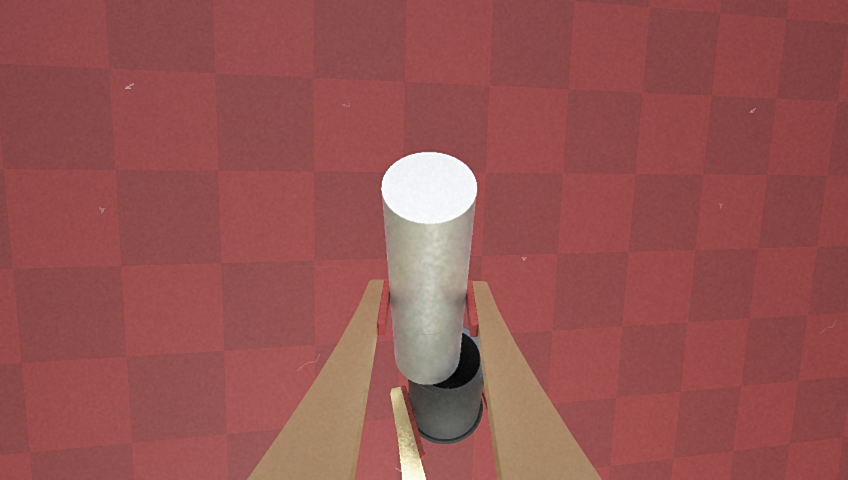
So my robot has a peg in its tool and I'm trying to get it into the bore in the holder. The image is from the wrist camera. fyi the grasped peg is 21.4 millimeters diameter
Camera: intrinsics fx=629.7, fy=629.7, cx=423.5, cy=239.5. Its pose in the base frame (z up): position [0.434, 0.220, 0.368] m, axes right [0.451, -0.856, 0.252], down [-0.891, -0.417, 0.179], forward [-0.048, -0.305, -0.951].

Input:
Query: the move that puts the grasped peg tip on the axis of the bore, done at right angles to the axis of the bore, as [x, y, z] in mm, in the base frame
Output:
[2.3, -5.8, 2.4]

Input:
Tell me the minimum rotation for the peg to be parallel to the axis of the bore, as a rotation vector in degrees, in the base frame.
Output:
[0, 0, 0]

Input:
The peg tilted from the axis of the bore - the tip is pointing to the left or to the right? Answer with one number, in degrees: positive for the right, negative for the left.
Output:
0.0

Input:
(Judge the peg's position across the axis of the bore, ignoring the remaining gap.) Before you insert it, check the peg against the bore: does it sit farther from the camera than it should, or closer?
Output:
Farther

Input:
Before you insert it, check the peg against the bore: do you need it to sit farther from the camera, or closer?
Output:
Closer
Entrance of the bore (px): (447, 357)
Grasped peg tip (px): (427, 354)
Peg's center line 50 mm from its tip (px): (428, 268)
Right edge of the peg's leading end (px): (459, 355)
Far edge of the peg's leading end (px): (428, 325)
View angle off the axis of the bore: 26.5 degrees
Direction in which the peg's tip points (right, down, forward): [0.00, 0.60, 0.80]

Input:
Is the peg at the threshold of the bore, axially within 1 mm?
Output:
Yes
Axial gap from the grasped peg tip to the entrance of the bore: 0.7 mm
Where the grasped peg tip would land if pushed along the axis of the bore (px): (427, 355)
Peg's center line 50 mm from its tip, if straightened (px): (428, 268)
